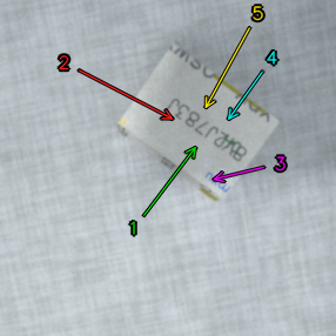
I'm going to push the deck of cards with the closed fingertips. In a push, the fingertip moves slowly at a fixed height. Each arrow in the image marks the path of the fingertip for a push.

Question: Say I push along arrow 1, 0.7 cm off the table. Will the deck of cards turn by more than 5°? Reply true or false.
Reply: true
